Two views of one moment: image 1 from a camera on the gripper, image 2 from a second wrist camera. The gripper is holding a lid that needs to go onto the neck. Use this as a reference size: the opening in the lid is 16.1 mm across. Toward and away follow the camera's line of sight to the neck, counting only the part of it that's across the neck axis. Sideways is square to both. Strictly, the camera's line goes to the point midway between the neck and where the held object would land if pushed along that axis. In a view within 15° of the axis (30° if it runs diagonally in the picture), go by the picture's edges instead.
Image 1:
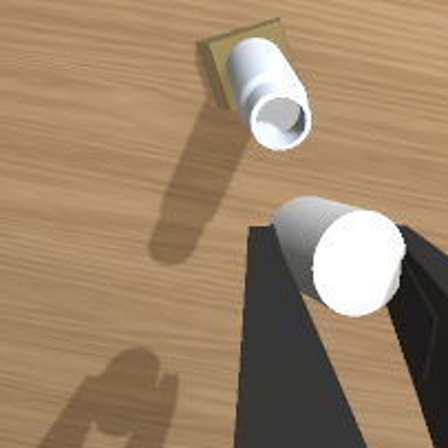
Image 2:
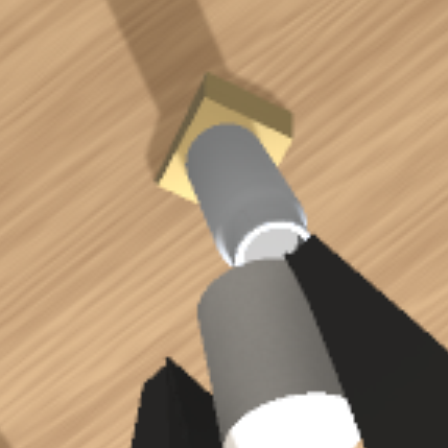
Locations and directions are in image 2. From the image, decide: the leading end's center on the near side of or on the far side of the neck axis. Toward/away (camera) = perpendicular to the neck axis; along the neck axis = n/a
near side
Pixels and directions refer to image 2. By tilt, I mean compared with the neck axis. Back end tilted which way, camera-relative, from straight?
Away from the camera.
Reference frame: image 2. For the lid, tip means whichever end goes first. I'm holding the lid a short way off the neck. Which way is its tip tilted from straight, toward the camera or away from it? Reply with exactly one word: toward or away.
toward
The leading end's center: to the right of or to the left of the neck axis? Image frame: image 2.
left
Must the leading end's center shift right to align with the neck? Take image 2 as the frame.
yes
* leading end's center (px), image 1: [306, 242]
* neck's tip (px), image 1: [281, 121]
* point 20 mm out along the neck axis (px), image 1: [294, 150]
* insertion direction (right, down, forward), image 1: [0.00, -0.39, 0.92]
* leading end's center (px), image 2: [261, 302]
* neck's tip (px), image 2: [276, 259]
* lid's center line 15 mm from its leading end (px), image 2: [281, 383]
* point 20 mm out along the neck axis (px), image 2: [301, 308]
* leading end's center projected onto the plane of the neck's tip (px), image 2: [220, 212]
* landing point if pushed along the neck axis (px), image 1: [281, 175]
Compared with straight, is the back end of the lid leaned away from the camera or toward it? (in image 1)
Toward the camera
